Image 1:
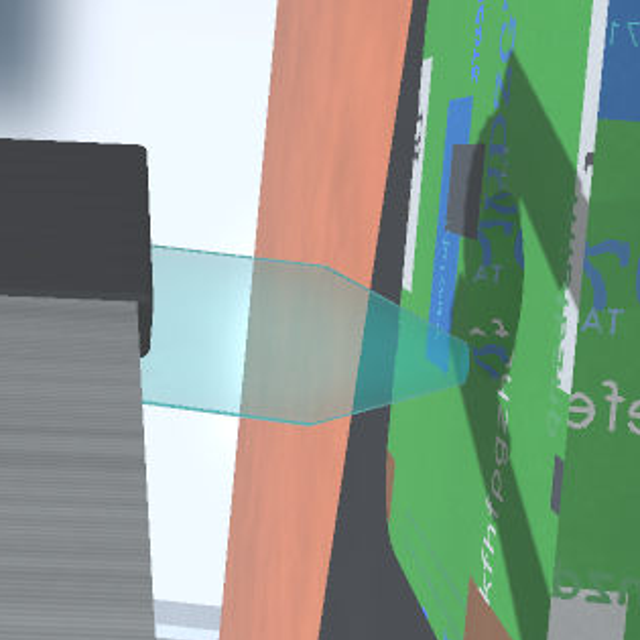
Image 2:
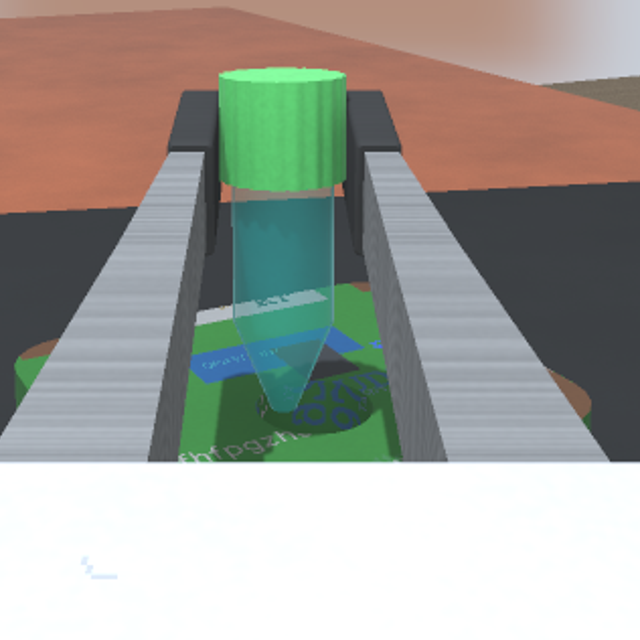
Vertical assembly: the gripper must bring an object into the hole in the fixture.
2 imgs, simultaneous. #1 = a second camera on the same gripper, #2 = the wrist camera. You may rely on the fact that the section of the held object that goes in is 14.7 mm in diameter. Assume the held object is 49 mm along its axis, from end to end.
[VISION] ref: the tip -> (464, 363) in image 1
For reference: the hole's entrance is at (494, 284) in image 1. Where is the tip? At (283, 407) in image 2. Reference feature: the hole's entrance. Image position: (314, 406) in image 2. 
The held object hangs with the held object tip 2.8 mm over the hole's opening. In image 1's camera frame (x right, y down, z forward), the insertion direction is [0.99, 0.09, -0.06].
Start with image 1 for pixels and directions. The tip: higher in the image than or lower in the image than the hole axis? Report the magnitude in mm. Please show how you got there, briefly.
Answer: Tip at (464, 363), hole at (494, 284)
Gap along the axis ≈ 2.8 mm
Pushed straight in, it lands at (496, 366)
Its miss has a component of 81.3 px toward the bottom of the picture
Scale that way ≈ 10.99 px/mm
Offset = 81.3 / 10.99 = 7.4 mm
So: lower, 7.4 mm
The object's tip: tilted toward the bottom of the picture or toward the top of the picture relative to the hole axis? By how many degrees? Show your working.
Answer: Tip at (464, 363)
20 mm back along its center line: (243, 335)
If it were straight, that would be at (243, 342)
The difference has a component of 6.7 px toward the top of the picture
At about 10.99 px/mm, that's 6.7 / 10.99 = 0.6 mm
Its back end leans asin(0.6 / 20) = 2° that way, so its tip points toward the bottom of the picture
So: down, 2 deg
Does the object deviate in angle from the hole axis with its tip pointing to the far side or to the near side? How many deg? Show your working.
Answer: If it were straight, the object would be seen about 76° from end-on
It's seen about 78° from end-on
Its back end leans 78 - 76 = 2° to the far side, so its tip points to the near side
So: near side, 2 deg
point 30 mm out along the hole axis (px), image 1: (172, 255)
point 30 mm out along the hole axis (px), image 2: (314, 214)
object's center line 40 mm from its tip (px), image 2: (282, 136)
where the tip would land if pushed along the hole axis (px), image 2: (283, 425)
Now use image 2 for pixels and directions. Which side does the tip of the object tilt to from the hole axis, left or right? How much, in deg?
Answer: 0 deg
